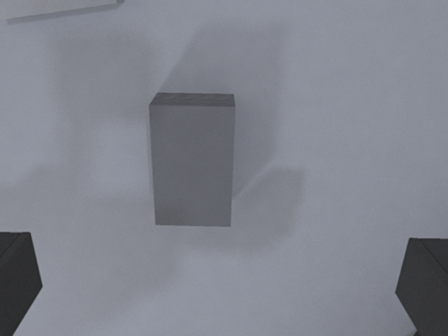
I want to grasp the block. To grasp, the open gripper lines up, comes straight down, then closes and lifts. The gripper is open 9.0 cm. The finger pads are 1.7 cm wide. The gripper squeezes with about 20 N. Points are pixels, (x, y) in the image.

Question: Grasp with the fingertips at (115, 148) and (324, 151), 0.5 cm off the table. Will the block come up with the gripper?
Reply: Yes.
